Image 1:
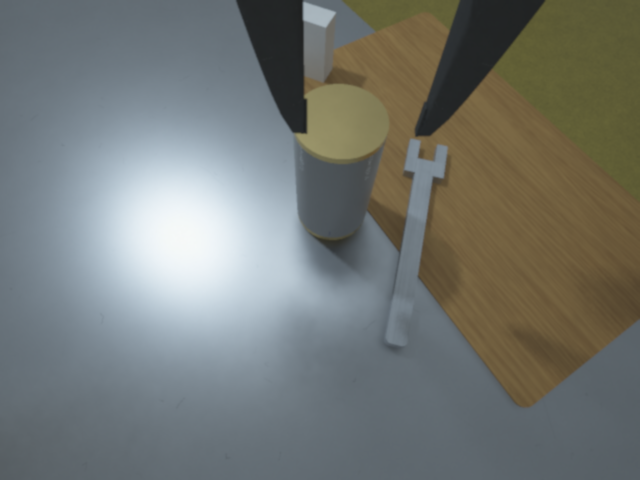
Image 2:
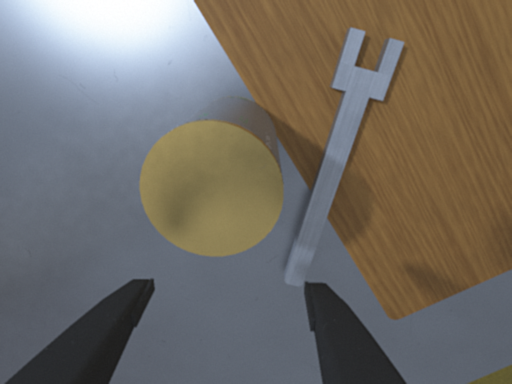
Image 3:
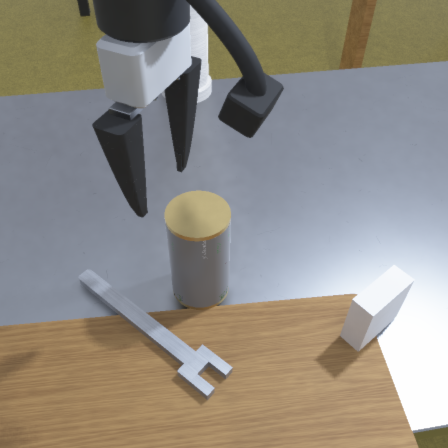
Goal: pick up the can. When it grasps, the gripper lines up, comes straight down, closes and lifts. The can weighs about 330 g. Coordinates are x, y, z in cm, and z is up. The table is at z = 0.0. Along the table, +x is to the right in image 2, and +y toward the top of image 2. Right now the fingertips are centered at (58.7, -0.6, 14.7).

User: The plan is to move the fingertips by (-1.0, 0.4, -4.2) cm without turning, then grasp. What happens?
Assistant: It slips out as the fingers close.
